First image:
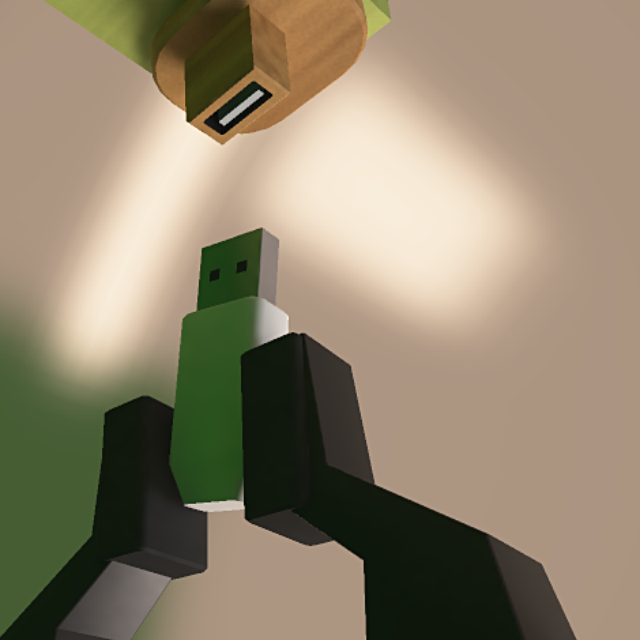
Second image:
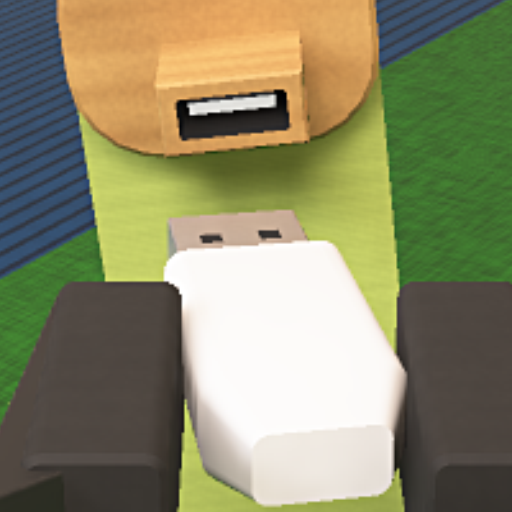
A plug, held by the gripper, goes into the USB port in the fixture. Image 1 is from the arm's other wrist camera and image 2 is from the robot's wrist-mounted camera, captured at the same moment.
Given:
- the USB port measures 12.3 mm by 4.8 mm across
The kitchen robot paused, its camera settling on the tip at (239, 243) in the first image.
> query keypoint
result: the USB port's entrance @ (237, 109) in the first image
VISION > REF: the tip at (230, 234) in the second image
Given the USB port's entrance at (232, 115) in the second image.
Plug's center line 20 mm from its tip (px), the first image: (231, 365)
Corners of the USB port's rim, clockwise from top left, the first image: (202, 122), (253, 80), (273, 95), (222, 135)
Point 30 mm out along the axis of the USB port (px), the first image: (246, 256)
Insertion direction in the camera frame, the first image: [-0.03, -0.90, 0.42]
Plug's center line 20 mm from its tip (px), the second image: (269, 330)
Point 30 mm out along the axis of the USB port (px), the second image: (227, 232)
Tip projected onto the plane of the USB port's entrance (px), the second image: (234, 125)
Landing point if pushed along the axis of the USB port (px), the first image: (232, 105)
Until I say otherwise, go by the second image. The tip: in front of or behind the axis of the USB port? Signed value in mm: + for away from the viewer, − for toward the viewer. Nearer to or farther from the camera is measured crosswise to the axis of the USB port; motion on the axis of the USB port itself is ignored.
+1.2
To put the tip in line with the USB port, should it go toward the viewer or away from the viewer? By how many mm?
1.2 mm toward
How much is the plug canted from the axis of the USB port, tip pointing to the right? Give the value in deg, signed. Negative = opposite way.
-10
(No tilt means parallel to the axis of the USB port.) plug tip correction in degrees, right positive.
10
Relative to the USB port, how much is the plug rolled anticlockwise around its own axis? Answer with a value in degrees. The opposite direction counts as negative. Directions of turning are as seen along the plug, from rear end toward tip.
-6
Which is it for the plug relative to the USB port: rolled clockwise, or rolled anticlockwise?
Clockwise
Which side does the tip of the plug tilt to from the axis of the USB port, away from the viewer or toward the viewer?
Away
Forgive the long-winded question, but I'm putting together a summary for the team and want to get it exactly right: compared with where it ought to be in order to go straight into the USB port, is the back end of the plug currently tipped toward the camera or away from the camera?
Toward
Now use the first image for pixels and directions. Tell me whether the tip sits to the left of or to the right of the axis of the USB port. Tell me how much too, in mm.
0.9 mm left
